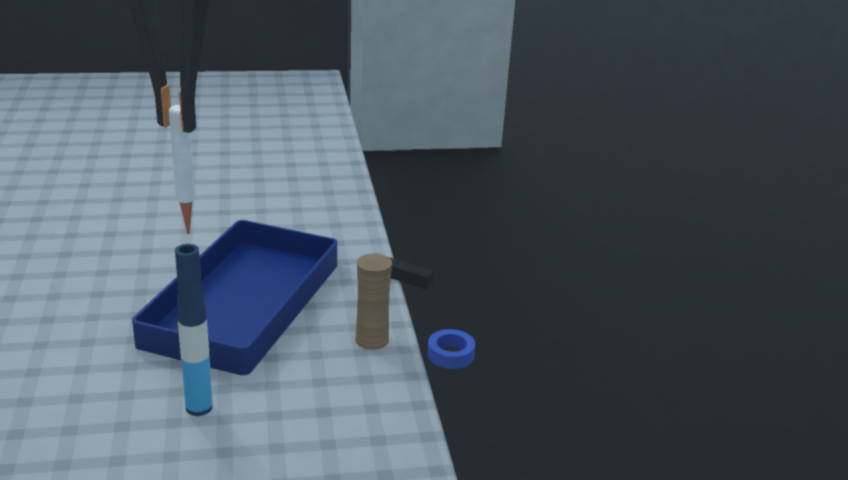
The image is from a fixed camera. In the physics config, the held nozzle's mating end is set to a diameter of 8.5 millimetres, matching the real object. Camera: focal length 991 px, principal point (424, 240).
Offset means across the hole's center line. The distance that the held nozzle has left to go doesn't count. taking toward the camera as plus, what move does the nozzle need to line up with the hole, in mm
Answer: +2.4 mm
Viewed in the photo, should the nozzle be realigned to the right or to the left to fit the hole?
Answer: Left
